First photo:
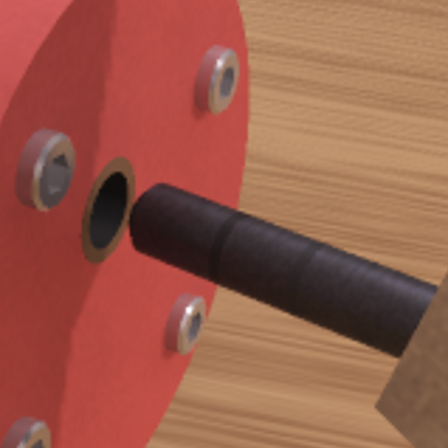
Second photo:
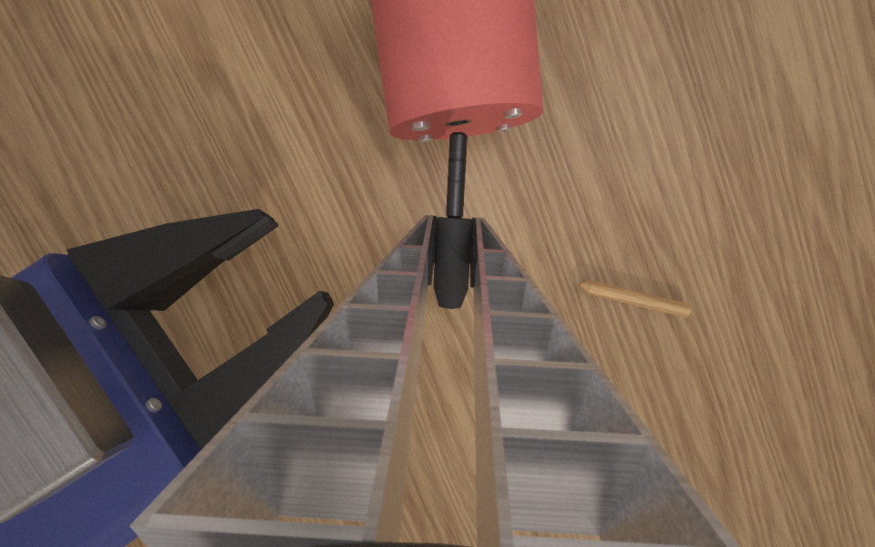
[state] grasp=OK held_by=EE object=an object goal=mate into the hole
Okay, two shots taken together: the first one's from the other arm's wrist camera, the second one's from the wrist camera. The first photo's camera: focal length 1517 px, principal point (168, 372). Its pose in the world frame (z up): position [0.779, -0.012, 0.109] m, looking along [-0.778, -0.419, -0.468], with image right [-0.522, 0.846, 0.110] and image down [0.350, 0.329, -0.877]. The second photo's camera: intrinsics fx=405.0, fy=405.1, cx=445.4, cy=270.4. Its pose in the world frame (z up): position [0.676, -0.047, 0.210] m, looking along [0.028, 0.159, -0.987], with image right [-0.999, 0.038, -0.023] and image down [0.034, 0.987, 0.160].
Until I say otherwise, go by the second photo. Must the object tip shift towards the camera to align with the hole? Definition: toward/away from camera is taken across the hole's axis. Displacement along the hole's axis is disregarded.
No
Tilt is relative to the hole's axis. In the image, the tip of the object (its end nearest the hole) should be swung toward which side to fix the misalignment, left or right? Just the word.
left
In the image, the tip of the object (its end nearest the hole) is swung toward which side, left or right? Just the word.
right
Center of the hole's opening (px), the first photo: (108, 210)
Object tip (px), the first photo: (144, 214)
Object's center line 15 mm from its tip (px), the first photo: (291, 272)
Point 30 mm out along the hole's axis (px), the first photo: (437, 308)
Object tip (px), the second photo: (458, 133)
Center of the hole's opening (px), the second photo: (458, 122)
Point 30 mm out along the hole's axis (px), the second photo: (468, 207)
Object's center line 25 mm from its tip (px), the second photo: (455, 204)
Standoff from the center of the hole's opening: 3.6 mm
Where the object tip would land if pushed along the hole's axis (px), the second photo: (457, 122)
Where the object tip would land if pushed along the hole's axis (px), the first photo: (107, 203)
